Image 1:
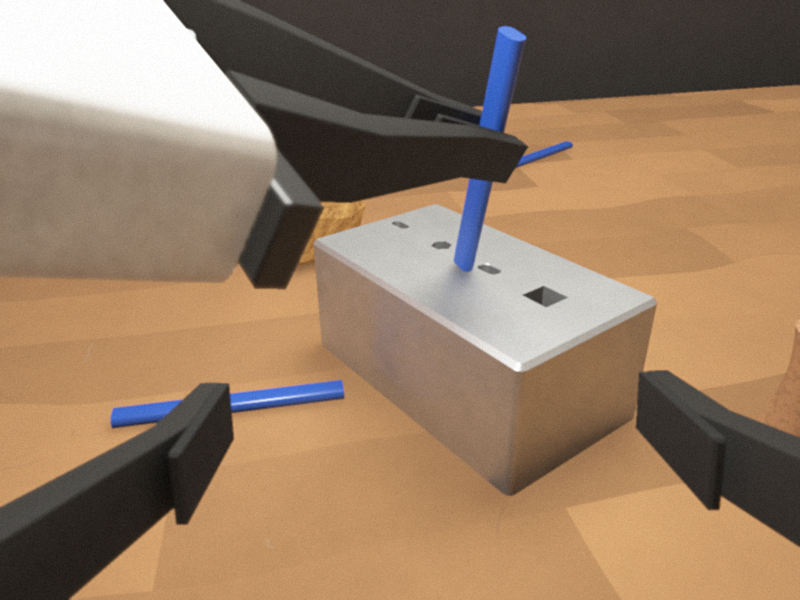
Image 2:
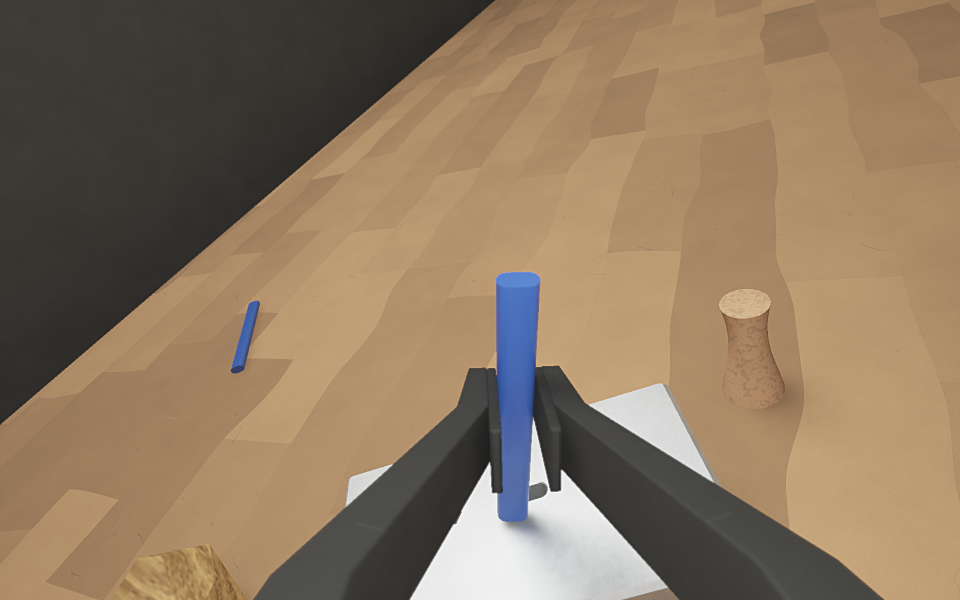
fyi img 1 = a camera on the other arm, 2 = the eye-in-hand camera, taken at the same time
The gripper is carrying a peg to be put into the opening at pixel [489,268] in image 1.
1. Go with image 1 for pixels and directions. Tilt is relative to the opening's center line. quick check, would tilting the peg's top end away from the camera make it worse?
no
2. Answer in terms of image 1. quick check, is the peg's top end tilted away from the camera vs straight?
no
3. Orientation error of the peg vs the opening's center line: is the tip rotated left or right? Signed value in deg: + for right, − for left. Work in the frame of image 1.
-7.6
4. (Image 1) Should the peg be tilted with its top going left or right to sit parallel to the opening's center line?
left
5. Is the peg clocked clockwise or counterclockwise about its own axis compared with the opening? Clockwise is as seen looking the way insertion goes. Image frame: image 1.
clockwise
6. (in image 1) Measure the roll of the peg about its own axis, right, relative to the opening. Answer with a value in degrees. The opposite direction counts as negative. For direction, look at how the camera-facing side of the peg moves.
-4.8
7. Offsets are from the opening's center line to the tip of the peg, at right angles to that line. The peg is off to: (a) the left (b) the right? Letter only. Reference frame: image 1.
a
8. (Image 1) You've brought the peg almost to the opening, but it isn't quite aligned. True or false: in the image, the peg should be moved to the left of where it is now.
False
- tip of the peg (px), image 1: [463, 263]
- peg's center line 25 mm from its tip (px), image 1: [475, 204]
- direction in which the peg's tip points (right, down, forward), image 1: [-0.08, 0.69, 0.72]
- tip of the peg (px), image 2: [512, 513]
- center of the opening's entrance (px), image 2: [532, 491]
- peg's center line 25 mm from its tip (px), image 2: [513, 456]
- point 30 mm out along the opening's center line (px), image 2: [499, 419]
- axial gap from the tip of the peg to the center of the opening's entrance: 1.4 mm
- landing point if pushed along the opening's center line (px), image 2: [514, 516]
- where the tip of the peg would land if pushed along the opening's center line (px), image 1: [463, 267]
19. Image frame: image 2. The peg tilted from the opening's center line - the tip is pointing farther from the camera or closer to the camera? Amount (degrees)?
9.5° farther
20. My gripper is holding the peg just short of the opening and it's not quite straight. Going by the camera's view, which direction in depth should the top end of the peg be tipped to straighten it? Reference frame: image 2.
Away from the camera
